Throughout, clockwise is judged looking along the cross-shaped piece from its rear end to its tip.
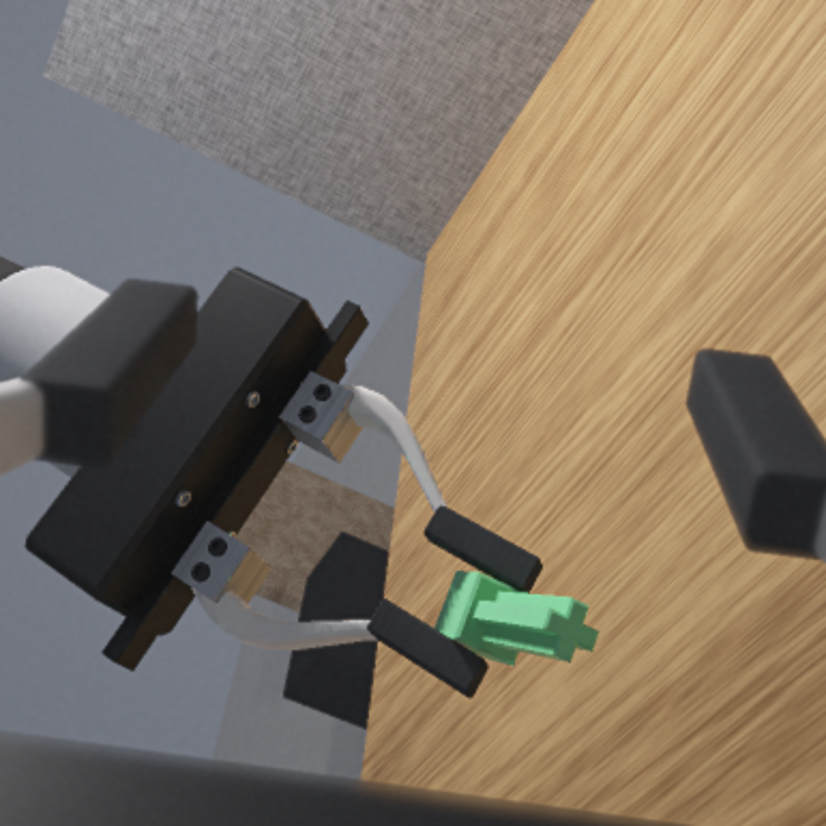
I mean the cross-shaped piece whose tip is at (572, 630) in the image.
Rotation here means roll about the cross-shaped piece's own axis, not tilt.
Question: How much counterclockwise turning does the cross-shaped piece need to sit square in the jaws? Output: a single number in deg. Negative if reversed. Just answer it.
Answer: 9
